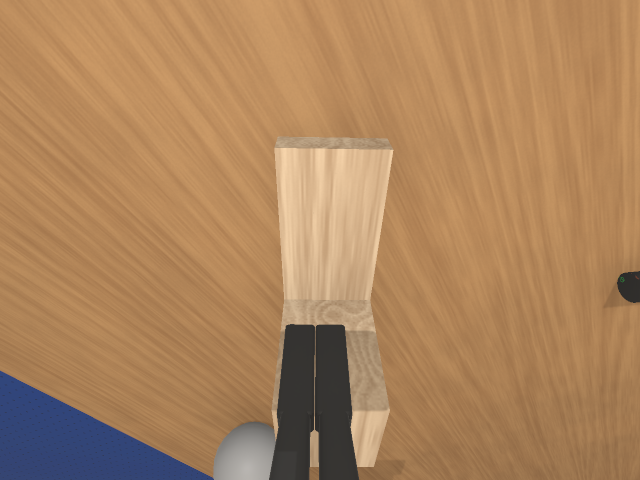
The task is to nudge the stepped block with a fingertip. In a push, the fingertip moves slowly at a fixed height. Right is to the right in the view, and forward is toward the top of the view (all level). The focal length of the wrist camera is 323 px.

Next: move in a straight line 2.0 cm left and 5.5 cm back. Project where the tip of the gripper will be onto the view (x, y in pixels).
[269, 419]

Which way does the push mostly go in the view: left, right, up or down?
down

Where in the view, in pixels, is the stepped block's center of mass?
[327, 338]

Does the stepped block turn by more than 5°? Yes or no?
Yes

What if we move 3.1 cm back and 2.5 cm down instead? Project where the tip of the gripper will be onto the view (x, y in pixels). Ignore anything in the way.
[316, 334]

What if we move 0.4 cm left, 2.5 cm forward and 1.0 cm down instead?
[301, 252]
